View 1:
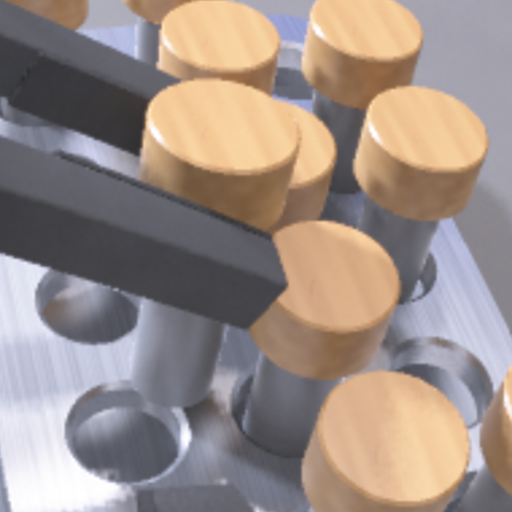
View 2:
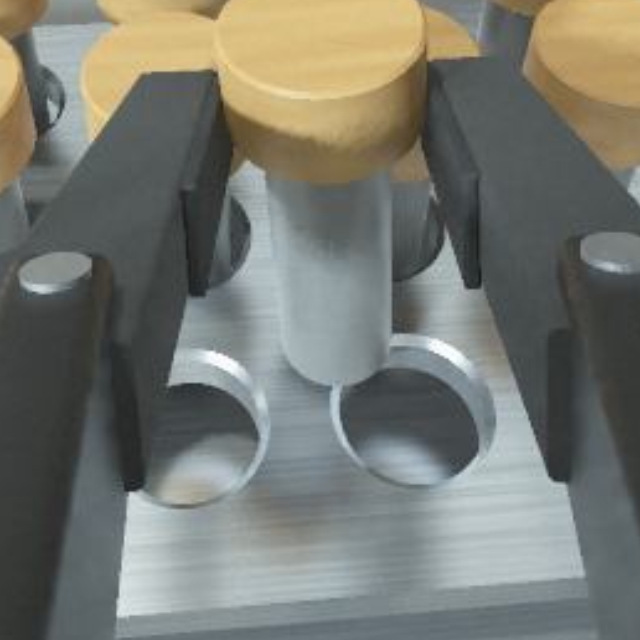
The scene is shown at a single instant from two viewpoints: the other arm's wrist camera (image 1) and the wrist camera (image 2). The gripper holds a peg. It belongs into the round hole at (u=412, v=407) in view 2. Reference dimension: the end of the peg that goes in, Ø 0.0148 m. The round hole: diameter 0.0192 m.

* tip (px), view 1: [171, 375]
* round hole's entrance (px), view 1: [127, 431]
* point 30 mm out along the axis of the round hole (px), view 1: [139, 322]
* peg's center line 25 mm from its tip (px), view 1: [193, 272]
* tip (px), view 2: [336, 337]
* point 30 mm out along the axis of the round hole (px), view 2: [440, 276]
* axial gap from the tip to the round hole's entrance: 2.0 mm
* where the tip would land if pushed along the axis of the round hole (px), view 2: [335, 344]
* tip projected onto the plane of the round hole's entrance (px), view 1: [170, 381]
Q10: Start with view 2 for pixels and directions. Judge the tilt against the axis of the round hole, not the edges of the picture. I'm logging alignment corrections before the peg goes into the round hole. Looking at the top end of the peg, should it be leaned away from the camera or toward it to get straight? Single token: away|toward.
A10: toward
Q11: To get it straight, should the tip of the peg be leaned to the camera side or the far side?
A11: Lean it 3° to the far side.
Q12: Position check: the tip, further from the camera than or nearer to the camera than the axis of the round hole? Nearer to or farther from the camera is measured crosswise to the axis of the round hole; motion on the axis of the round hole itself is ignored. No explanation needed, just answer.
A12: further
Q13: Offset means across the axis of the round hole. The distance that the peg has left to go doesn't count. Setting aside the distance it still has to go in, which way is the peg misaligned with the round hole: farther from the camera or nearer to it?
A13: Farther
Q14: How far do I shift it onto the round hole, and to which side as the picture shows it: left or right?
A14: 11.3 mm to the right
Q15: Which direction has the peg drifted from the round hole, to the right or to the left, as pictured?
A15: It has drifted to the left.
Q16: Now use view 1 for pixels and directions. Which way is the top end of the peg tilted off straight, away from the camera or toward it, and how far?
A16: Away from the camera, 6 degrees
